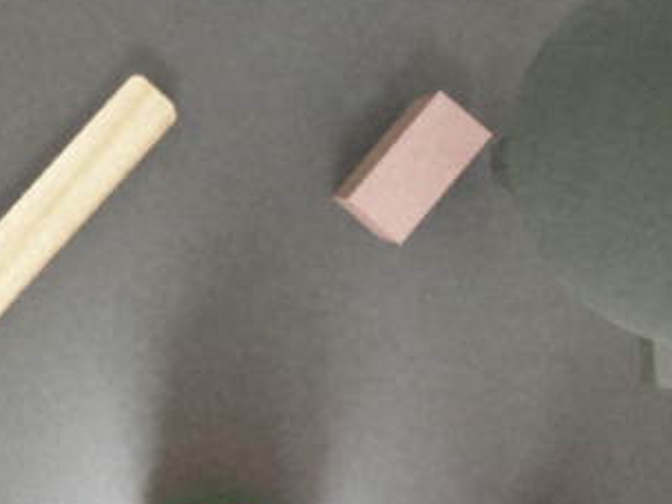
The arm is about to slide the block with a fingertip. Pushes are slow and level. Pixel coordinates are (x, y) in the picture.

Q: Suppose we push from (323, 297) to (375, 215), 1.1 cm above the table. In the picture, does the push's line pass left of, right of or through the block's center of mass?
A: Through it

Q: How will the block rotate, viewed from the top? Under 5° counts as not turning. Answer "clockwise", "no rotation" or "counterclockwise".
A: no rotation
